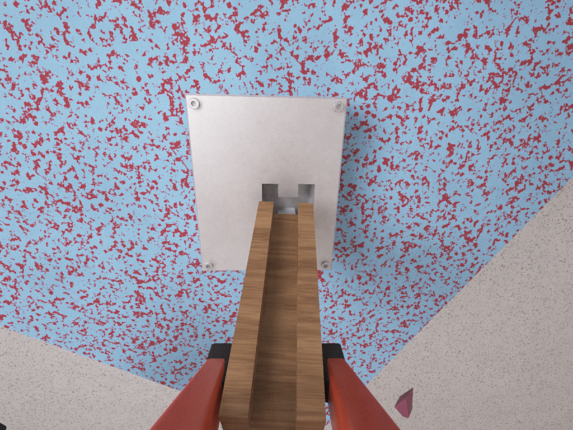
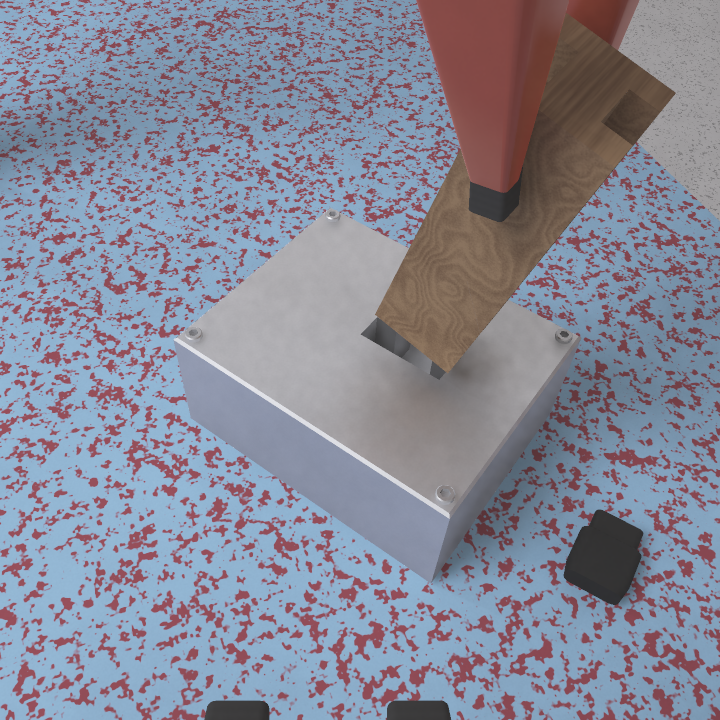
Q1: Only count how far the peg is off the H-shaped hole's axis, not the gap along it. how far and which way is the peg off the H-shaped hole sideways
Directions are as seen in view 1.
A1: 2.7 mm left

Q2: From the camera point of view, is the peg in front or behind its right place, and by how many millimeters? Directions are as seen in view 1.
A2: Behind, 4.6 mm

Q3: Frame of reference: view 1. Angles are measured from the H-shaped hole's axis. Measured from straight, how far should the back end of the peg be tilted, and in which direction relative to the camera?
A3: 16°, toward the camera

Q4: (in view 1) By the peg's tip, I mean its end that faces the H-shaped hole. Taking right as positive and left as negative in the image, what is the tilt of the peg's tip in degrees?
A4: 6°

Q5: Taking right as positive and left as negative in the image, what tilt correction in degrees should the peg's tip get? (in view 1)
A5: -6°
